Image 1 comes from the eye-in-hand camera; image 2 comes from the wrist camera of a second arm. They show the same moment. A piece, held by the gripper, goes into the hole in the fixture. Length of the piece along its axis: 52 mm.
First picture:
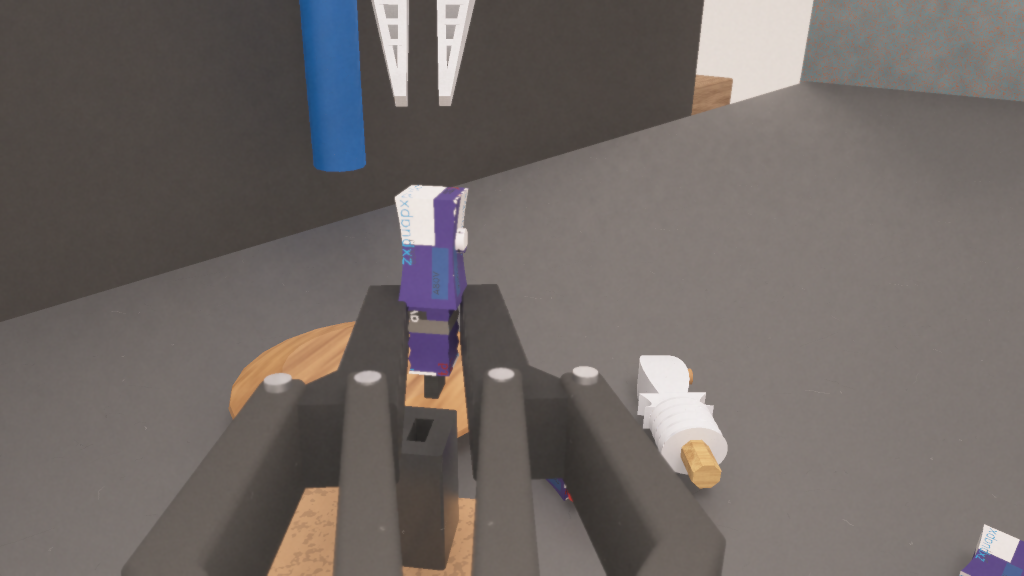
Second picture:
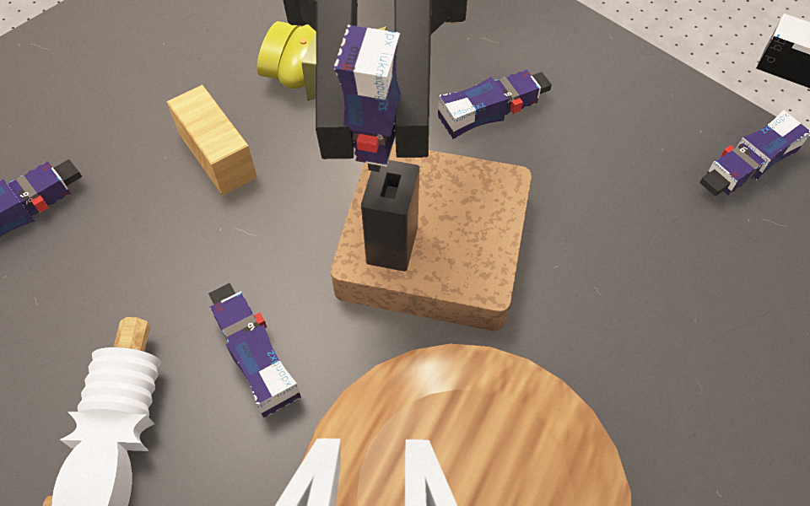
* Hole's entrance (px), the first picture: x=420, y=429
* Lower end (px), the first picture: x=435, y=391
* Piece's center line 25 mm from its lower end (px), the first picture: x=434, y=299
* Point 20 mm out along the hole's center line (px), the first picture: x=417, y=363
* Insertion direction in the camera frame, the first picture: [-0.01, 0.92, 0.40]
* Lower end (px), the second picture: x=377, y=160
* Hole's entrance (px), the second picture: x=390, y=185
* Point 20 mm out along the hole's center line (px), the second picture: x=389, y=147
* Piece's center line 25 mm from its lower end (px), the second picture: x=372, y=113
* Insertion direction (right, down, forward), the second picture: [0.00, 0.52, 0.86]
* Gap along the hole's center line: 12.3 mm
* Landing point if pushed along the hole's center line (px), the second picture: x=378, y=183
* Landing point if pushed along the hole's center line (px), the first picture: x=436, y=431

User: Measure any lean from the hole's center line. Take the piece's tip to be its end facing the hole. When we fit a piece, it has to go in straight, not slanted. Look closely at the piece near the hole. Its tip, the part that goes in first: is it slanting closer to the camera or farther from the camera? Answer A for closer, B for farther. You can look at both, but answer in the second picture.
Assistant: B

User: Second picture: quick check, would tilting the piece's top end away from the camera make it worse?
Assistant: no

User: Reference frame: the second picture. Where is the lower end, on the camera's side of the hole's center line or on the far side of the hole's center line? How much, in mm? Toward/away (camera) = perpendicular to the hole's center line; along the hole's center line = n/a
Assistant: 1.2 mm to the far side

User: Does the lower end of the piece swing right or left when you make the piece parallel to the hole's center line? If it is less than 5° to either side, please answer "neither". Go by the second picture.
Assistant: neither

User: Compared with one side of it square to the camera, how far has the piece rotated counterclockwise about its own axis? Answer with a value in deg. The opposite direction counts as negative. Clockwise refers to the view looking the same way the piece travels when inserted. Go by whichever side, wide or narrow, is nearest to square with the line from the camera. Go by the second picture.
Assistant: -18

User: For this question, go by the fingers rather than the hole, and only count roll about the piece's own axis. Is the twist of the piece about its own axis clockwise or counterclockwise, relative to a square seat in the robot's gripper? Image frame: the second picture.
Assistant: Clockwise

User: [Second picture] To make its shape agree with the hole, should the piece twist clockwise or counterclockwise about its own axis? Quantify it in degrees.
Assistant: 0°
